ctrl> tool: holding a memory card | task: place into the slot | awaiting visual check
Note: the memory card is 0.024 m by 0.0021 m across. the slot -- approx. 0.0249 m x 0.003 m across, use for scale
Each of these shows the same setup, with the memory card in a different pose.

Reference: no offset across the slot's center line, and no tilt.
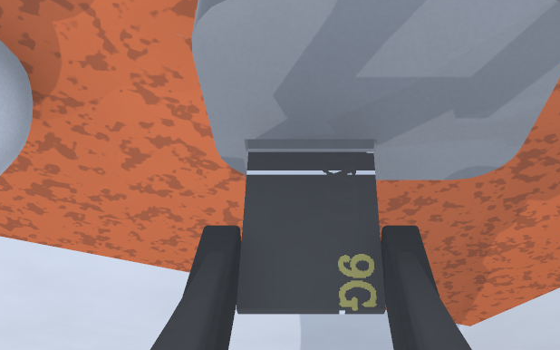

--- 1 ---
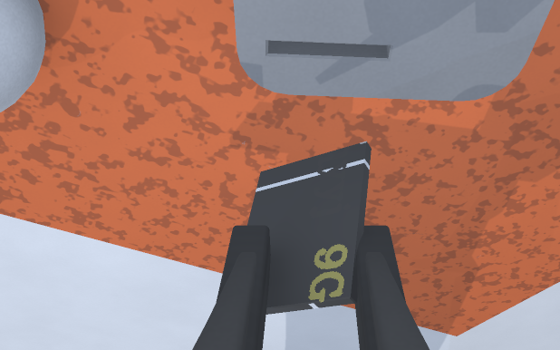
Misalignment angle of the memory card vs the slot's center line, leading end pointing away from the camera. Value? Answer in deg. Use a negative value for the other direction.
-2
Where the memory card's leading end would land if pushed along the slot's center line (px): [312, 91]

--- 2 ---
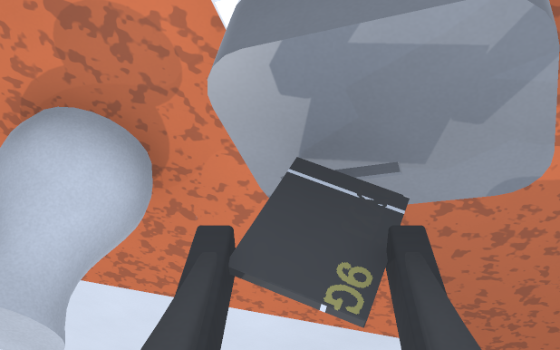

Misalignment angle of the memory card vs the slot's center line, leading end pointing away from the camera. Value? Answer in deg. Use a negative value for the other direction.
11
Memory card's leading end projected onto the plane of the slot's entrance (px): [353, 166]

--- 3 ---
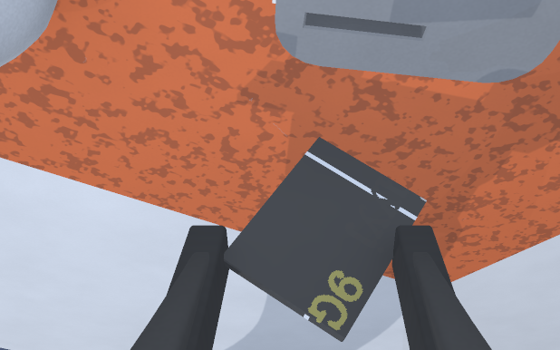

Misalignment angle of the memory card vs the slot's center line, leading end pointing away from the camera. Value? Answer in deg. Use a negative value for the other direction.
9
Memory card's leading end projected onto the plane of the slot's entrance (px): [363, 62]

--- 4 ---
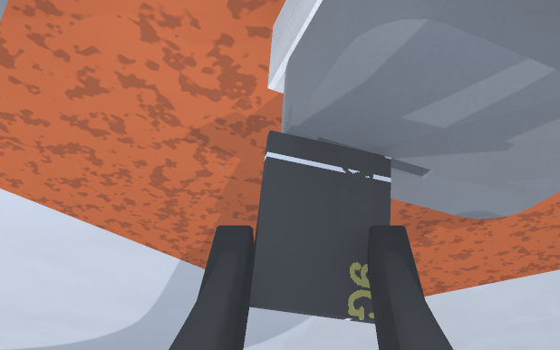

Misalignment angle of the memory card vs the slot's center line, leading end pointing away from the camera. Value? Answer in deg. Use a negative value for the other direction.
-5
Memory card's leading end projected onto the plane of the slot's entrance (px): [330, 144]

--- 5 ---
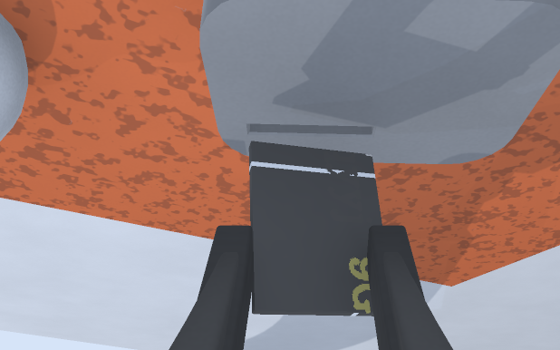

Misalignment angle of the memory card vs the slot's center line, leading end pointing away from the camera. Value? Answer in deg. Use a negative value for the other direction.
1
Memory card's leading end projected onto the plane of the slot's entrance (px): [312, 122]

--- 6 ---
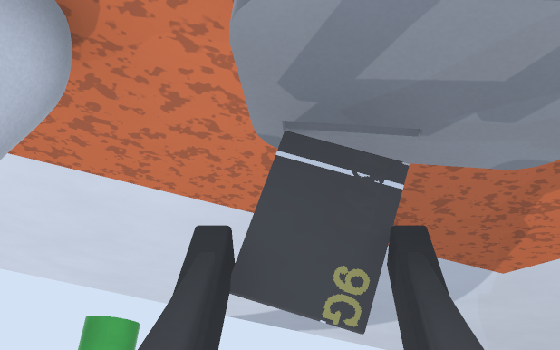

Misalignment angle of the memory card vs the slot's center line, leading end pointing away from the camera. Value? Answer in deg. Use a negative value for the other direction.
0
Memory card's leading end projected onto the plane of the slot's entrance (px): [347, 134]

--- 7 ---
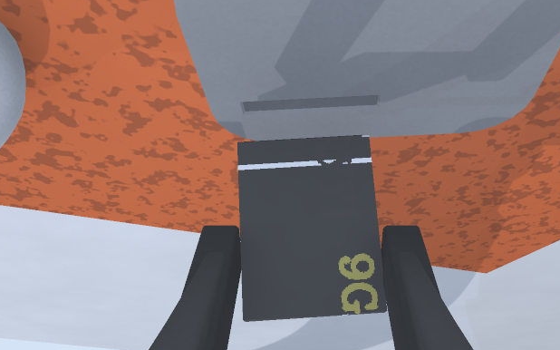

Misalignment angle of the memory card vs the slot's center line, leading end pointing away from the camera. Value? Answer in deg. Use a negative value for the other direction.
-10
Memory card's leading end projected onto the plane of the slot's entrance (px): [302, 111]
